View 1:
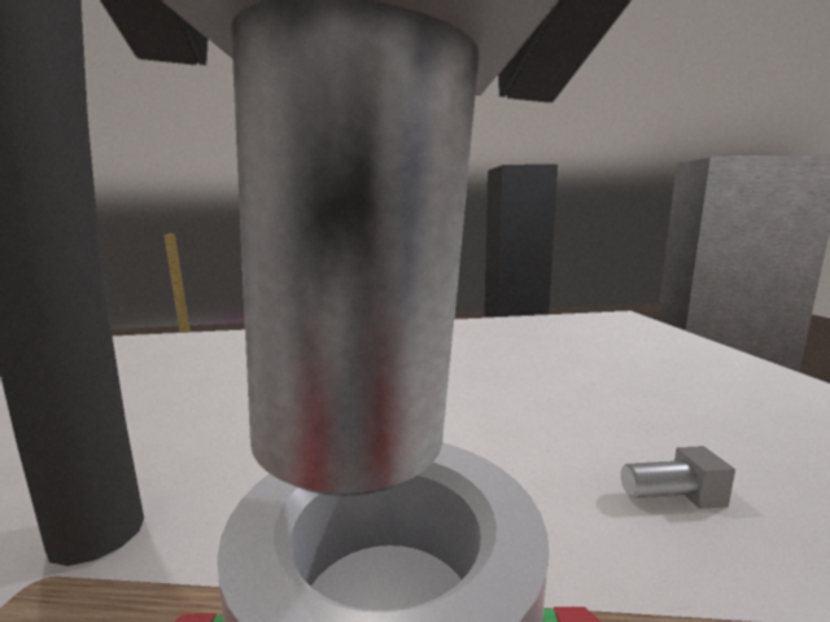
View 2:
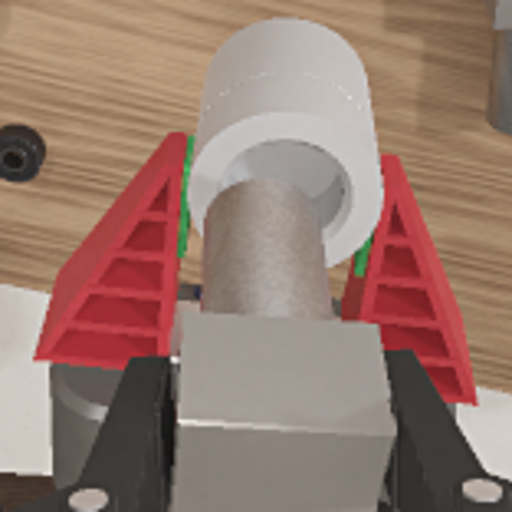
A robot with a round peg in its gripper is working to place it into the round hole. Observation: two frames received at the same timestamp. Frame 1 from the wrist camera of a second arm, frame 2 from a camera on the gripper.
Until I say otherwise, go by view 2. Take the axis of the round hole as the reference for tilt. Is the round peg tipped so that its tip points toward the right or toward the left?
Its tip points toward the left.
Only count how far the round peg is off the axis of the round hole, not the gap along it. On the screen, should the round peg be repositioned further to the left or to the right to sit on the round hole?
It should be repositioned further to the right.
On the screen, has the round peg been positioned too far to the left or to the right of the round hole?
It has been positioned too far to the left.
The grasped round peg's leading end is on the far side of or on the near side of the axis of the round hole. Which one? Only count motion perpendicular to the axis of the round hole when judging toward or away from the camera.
Near side
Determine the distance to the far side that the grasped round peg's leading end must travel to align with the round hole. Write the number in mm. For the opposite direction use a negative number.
1
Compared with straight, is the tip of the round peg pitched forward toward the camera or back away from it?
The tip is pitched forward toward the camera.
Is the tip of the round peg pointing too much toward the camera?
Yes
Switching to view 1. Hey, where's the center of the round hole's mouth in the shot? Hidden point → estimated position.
(386, 515)
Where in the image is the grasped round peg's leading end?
(349, 444)
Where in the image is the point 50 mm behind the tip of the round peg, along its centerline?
(360, 23)
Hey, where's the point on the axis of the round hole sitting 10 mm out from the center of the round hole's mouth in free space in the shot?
(386, 451)
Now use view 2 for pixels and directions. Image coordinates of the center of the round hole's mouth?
(285, 198)
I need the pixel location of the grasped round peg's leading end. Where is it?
(262, 220)
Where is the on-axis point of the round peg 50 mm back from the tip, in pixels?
(270, 395)
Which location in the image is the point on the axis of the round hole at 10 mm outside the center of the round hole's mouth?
(284, 223)
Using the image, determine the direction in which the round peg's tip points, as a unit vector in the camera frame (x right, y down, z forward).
[-0.01, -0.56, 0.83]
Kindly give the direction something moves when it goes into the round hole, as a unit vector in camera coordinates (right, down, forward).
[0.04, -0.53, 0.85]
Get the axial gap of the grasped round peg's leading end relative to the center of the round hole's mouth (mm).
11 mm
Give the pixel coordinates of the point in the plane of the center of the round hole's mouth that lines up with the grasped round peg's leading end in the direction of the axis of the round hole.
(263, 193)
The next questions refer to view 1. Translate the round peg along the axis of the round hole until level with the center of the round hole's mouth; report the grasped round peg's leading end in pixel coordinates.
(351, 512)
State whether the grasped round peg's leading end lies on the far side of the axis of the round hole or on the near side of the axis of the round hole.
Far side
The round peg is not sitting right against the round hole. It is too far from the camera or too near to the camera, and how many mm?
Too far from the camera, by 1 mm.
